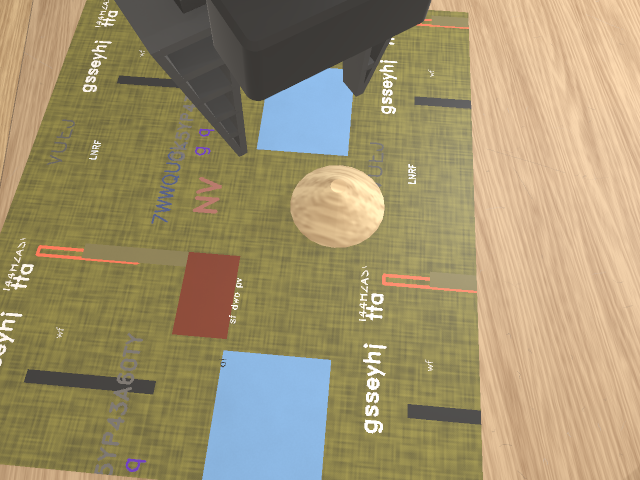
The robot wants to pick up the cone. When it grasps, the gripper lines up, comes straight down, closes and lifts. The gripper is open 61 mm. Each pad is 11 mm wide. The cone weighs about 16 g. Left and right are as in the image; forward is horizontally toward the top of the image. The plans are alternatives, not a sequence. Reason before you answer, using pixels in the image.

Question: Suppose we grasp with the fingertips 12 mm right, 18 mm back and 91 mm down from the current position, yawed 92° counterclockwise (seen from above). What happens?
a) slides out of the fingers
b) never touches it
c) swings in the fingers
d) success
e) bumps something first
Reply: Open fingertips: (294, 197) and (351, 270)
Their height above the table: 3 mm
Way in: a finger hits the cone at (301, 191).
Answer: e

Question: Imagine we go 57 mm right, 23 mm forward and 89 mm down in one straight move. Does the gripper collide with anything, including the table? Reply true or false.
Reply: Path of the gripper's tip: (297, 116) to (391, 173)
Height above the table: 95 mm to 6 mm
After 87 mm, a finger hits the cone at (331, 183).
Answer: true
